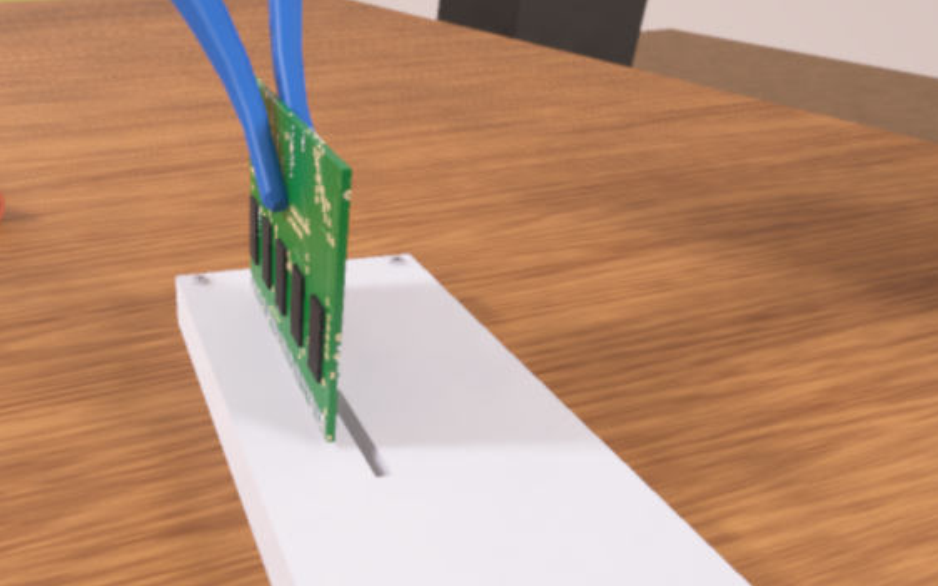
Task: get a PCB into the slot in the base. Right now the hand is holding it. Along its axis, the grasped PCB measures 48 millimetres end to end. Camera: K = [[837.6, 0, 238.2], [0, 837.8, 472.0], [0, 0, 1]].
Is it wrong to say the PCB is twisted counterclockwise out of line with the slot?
Yes
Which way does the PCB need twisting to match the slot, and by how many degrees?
Counterclockwise, 2°
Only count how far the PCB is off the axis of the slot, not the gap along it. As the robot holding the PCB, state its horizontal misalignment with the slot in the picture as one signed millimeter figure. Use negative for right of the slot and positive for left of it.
+8.0 mm
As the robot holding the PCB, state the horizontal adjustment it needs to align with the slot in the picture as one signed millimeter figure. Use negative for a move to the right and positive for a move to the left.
-8.0 mm
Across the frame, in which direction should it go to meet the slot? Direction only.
right
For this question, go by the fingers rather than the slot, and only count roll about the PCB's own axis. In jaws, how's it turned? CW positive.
+2°
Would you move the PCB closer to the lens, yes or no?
Yes
